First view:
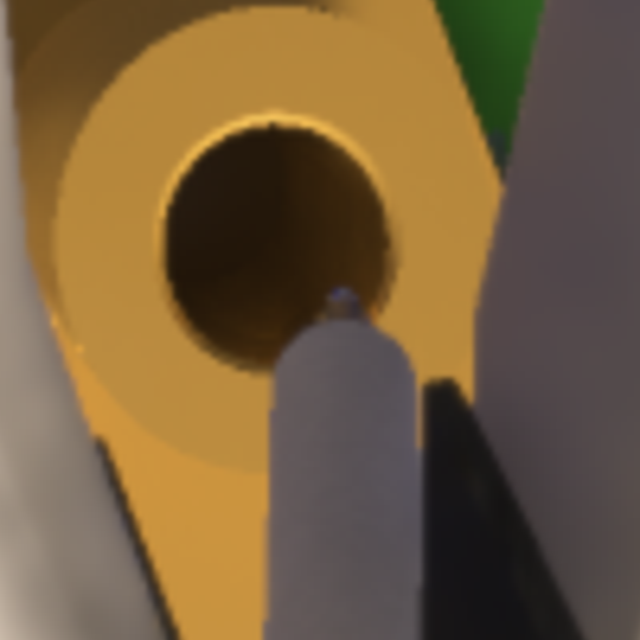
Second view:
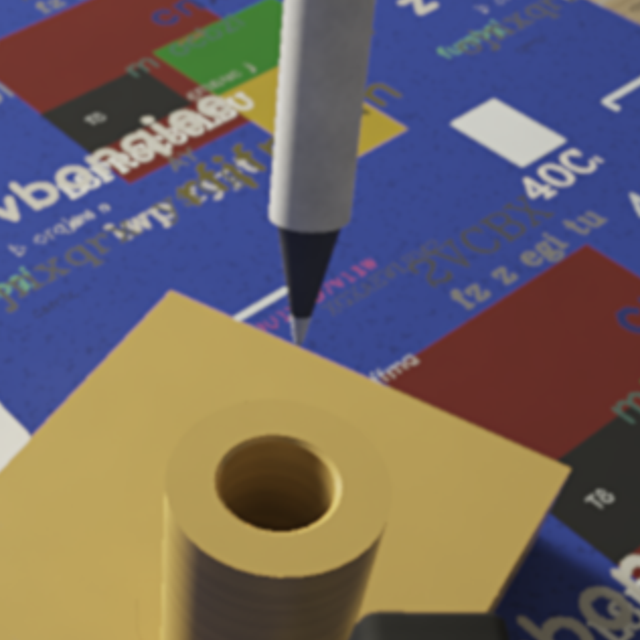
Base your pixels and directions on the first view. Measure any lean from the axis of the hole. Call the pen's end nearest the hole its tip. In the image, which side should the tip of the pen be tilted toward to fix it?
Left

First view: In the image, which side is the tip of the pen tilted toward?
Right

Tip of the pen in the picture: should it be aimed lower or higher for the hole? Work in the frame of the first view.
lower

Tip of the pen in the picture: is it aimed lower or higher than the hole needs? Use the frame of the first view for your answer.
higher
